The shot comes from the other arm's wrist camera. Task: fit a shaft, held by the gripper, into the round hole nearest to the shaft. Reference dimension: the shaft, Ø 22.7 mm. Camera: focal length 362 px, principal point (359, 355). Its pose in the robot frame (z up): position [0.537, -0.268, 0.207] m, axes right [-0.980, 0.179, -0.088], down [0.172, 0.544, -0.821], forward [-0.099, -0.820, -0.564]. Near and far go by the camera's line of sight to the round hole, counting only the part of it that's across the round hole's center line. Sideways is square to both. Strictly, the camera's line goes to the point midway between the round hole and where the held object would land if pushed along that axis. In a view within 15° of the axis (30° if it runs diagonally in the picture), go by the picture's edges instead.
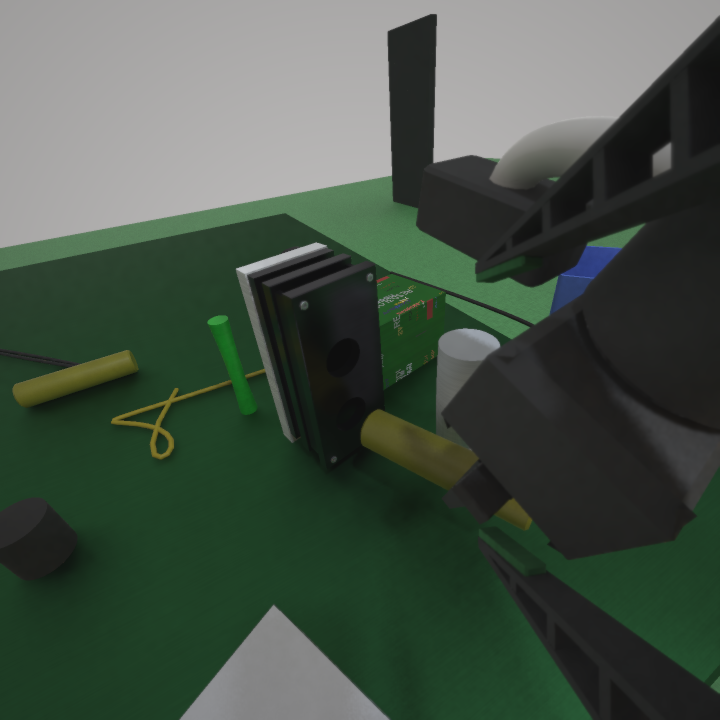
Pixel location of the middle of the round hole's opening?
(351, 414)

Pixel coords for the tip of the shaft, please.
(370, 426)

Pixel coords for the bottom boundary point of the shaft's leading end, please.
(362, 442)

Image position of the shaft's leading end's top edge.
(378, 411)

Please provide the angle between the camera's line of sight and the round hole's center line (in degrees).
53 degrees

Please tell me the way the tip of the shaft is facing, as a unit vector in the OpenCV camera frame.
[-0.80, -0.30, 0.52]

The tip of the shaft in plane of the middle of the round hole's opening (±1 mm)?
No

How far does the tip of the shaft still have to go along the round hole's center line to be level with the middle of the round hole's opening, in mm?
16.3 mm

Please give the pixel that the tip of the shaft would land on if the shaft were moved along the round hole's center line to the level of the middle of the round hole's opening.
(352, 413)

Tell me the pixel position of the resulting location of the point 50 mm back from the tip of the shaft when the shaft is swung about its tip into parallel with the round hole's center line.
(439, 479)

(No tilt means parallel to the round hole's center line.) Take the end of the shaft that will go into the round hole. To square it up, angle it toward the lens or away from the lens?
Away from the lens

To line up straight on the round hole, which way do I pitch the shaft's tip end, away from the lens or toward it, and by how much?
Away from the lens, 7°

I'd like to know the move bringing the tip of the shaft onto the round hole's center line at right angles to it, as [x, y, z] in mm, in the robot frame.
[0.9, 0.5, -0.1]

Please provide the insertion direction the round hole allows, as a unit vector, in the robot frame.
[0.50, -0.86, 0.00]

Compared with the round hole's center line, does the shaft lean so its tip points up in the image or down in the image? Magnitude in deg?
Down, 10 degrees

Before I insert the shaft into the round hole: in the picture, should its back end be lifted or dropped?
Dropped

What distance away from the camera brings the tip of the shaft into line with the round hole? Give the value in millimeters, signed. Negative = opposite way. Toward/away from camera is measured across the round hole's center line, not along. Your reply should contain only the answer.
-0.5
